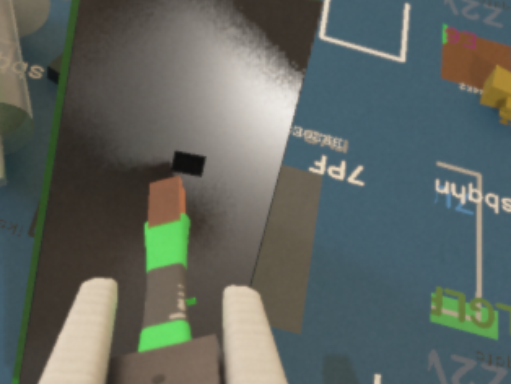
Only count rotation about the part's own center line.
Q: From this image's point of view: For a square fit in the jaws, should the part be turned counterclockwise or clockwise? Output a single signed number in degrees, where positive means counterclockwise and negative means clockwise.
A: -19
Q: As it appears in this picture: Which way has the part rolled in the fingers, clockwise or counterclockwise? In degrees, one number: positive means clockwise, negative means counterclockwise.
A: -19
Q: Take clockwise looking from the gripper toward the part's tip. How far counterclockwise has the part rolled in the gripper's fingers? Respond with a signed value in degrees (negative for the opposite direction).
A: 19
